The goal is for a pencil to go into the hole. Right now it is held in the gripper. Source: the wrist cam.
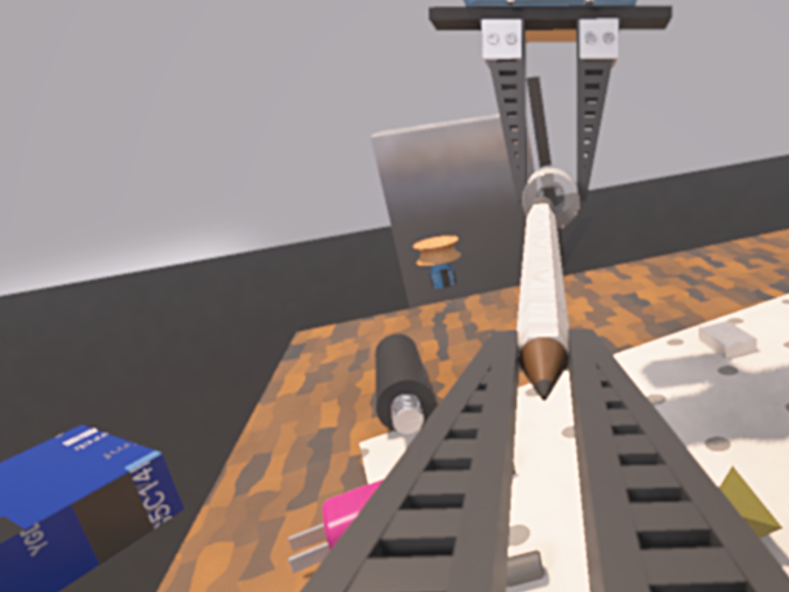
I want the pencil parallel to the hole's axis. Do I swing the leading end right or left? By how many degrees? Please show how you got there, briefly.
Leading end at (541, 208)
50 mm back along its center line: (541, 239)
If it were straight, that would be at (536, 231)
The difference has a component of 5.3 px right
At about 3.2 px/mm, that's 5.3 / 3.2 = 1.7 mm
Its tail end leans asin(1.7 / 50) = 2° that way, so its leading end points left
=> Right, 2°
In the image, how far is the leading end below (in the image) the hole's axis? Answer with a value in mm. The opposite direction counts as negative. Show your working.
Leading end at (541, 208), hole at (550, 201)
Gap along the axis ≈ 11.4 mm
Pushed straight in, it lands at (541, 204)
Its miss has a component of 3.1 px down in the image
Scale that way ≈ 2.4 px/mm
Offset = 3.1 / 2.4 = 1.3 mm
=> 1.3
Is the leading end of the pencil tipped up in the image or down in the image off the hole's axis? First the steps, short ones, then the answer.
Leading end at (541, 208)
50 mm back along its center line: (541, 239)
If it were straight, that would be at (536, 231)
The difference has a component of 8.6 px down in the image
At about 3.16 px/mm, that's 8.6 / 3.16 = 2.7 mm
Its tail end leans asin(2.7 / 50) = 3° that way, so its leading end points up in the image
=> Up
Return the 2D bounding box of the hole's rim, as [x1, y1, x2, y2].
[536, 187, 565, 215]
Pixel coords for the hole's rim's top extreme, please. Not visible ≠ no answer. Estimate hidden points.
(550, 187)
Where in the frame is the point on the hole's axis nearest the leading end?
(550, 205)
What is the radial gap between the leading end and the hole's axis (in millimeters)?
4.0 mm
